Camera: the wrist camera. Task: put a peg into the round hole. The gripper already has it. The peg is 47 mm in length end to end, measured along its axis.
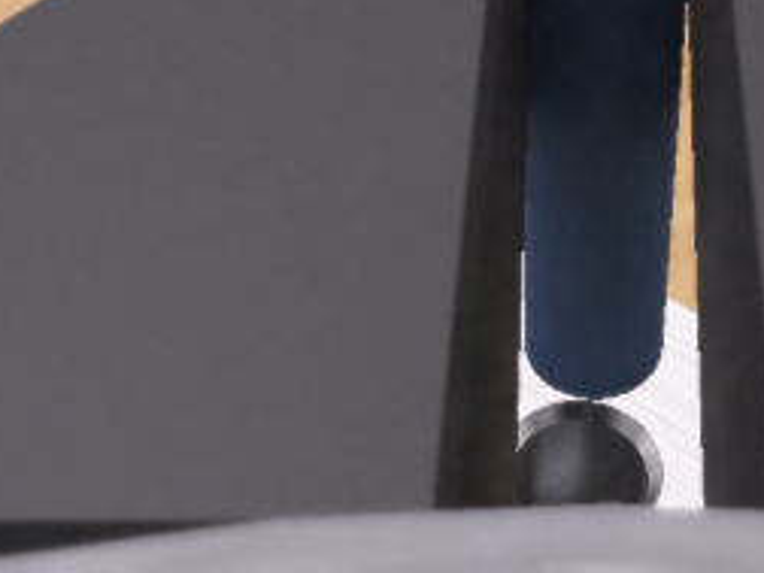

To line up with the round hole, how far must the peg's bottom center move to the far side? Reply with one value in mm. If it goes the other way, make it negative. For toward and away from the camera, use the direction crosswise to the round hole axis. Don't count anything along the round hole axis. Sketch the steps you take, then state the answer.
Bottom at (593, 354), round hole at (581, 468)
Gap along the axis ≈ 10.4 mm
Pushed straight in, it lands at (580, 468)
Its miss has a component of 0.4 px to the near side
Scale that way ≈ 14.31 px/mm
Offset = 0.4 / 14.31 = 0.0 mm
Answer: 0.0

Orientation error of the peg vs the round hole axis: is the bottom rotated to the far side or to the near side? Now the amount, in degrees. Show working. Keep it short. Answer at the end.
If it were straight, the peg would be seen about 39° from end-on
It's seen about 40° from end-on
Its top leans 40 - 39 = 1° to the far side, so its bottom points to the near side
Answer: Near side, 1°

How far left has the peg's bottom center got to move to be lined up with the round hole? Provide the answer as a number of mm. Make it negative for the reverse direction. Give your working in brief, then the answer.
Bottom at (593, 354), round hole at (581, 468)
Gap along the axis ≈ 10.4 mm
Pushed straight in, it lands at (580, 468)
Its miss has a component of 1.1 px left
Scale that way ≈ 16.68 px/mm
Offset = 1.1 / 16.68 = 0.1 mm
Answer: -0.1

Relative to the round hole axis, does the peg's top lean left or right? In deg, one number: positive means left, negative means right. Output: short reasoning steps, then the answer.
Bottom at (593, 354)
20 mm back along its center line: (602, 90)
If it were straight, that would be at (622, 93)
The difference has a component of 20.2 px left
At about 19.92 px/mm, that's 20.2 / 19.92 = 1.0 mm
Its top leans asin(1.0 / 20) = 3° that way, so its bottom points right
Answer: 3
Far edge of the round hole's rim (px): (587, 411)
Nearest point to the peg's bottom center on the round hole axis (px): (594, 354)
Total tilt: 3°
